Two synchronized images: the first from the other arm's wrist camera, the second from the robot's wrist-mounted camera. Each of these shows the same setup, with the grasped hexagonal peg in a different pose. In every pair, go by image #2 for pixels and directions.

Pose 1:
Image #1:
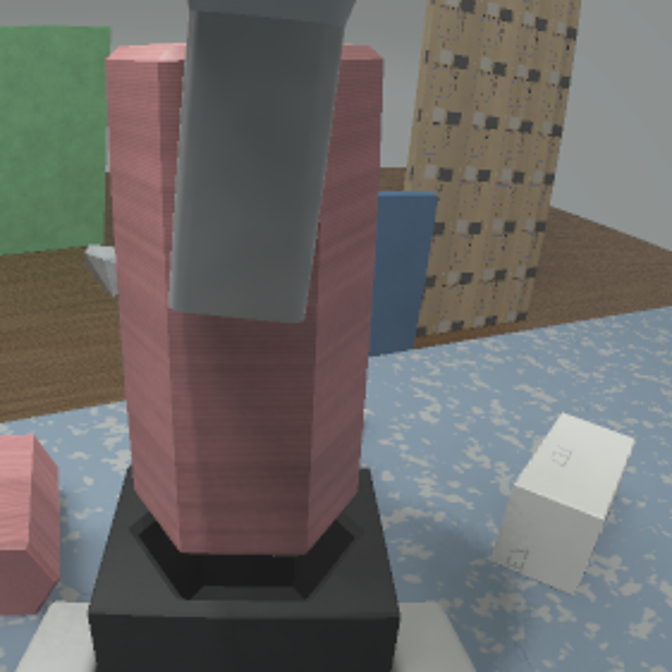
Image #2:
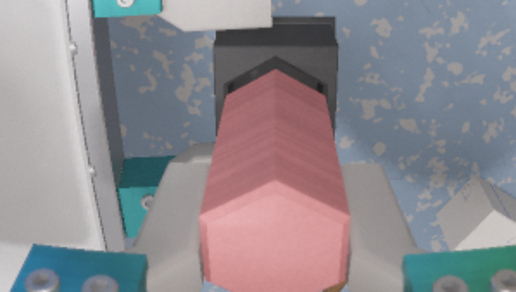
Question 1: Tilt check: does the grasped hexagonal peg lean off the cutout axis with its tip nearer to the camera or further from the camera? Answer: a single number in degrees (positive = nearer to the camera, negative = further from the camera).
0.0
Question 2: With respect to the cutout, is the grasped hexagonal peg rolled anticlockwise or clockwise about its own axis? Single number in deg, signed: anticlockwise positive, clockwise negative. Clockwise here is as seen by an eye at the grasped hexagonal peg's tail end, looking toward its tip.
0.0
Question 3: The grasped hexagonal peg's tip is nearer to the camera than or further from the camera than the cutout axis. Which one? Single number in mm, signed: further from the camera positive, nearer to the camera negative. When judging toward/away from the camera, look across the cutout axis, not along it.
-0.1
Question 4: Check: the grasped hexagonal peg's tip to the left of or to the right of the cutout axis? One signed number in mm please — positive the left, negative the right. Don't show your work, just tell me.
0.0
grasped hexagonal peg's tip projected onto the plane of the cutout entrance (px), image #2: (275,111)
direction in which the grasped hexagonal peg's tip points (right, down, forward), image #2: [0.00, -0.27, 0.96]

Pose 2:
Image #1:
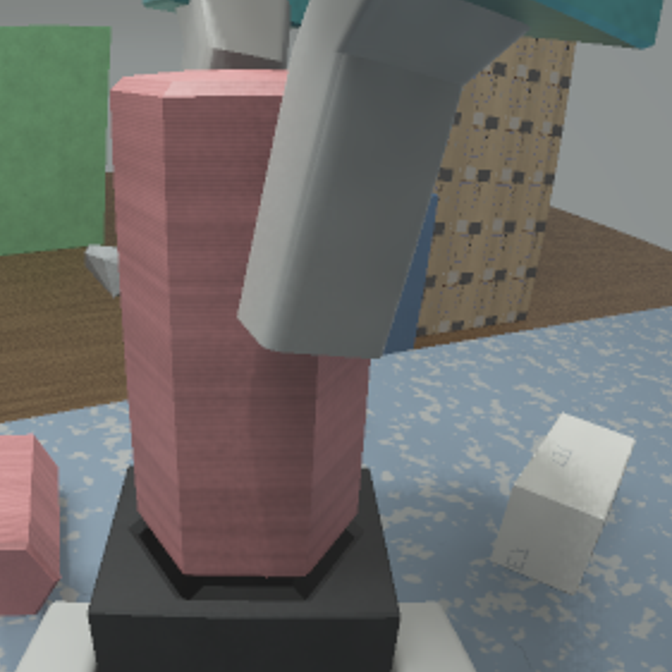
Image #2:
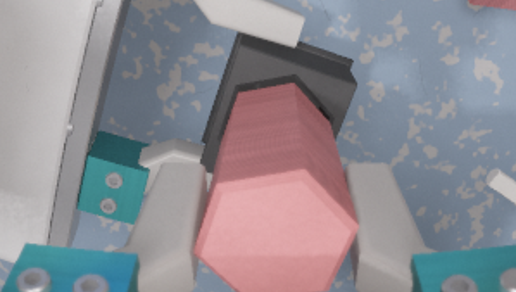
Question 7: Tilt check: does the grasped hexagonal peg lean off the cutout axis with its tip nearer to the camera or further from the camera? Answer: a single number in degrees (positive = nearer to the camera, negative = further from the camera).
0.1
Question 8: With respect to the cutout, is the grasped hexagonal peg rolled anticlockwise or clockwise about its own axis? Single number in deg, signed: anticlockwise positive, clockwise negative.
0.0
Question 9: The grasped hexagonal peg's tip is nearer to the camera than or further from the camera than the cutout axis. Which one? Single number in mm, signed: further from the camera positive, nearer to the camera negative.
0.1
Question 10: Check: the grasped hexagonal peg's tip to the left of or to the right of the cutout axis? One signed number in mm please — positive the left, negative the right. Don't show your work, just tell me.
0.1
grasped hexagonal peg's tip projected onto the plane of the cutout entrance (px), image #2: (275,129)
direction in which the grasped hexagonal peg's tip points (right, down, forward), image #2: [-0.01, -0.18, 0.98]

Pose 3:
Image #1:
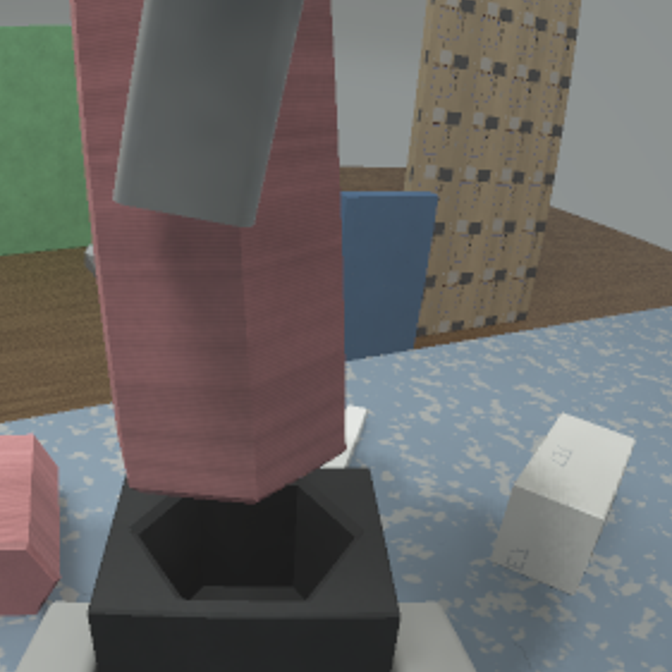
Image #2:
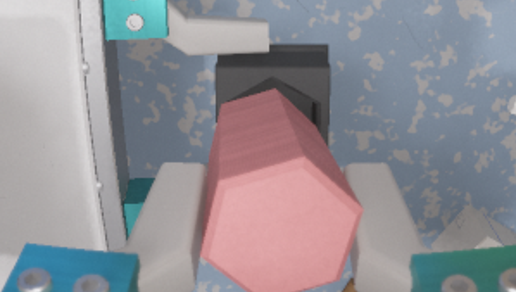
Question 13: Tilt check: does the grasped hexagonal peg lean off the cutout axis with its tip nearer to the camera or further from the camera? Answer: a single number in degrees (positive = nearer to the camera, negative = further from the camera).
-3.8
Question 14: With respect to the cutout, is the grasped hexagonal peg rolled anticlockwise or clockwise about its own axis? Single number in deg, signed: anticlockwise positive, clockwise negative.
-14.5
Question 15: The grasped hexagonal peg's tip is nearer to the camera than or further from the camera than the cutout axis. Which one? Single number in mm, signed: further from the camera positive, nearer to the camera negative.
-1.9
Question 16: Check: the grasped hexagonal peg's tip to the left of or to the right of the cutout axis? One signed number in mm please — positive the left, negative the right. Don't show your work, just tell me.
2.6
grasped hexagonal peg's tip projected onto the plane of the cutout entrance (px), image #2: (262,122)
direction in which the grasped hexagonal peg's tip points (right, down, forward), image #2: [-0.09, -0.11, 0.99]

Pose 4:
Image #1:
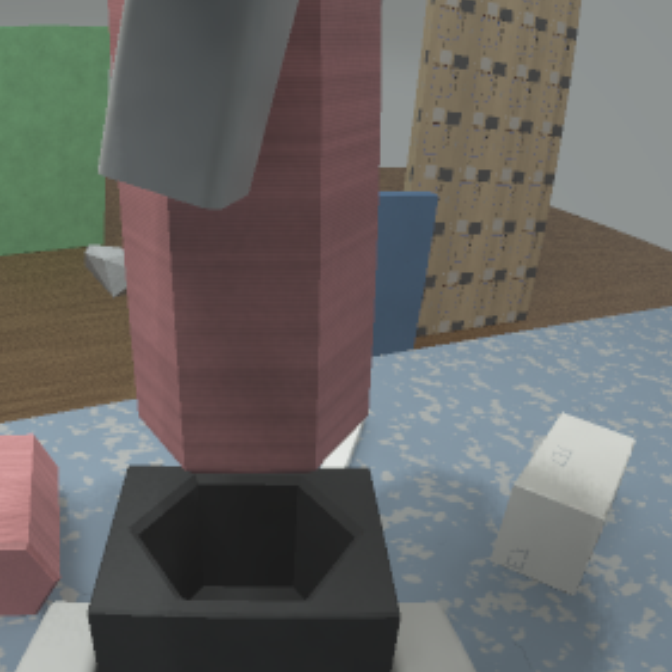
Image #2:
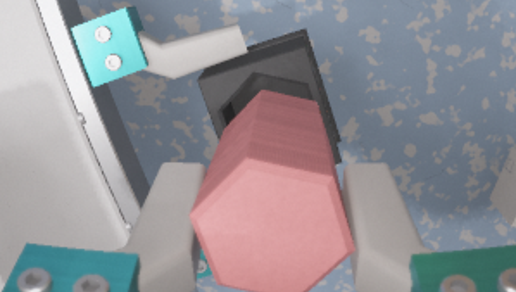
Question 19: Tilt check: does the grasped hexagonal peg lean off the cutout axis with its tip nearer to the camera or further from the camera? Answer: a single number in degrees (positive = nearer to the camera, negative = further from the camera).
-0.9
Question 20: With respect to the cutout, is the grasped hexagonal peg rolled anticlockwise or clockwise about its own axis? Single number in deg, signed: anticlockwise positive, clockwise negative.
-0.7
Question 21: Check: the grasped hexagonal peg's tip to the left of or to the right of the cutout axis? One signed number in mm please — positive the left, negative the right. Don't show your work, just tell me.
-2.2
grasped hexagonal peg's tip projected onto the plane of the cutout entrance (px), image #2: (279,123)
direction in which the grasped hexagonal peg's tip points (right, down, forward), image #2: [0.02, -0.11, 0.99]
